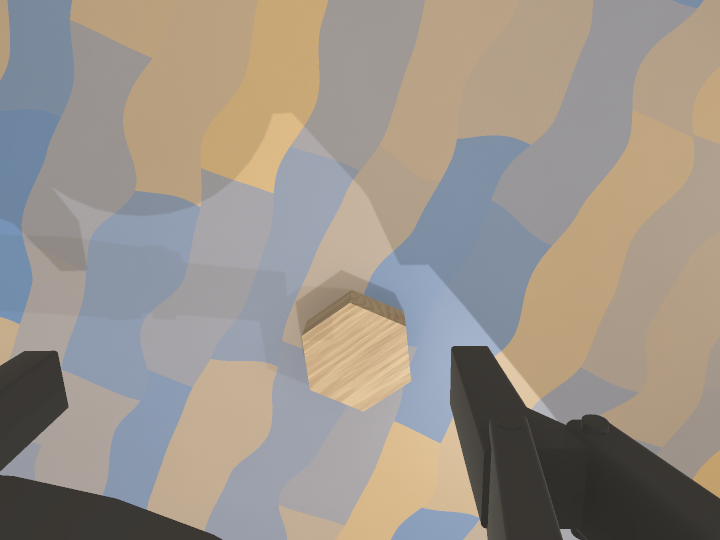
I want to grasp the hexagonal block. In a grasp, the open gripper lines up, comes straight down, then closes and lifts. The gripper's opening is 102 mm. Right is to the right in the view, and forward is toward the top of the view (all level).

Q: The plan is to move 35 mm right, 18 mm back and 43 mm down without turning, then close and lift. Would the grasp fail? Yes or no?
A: No
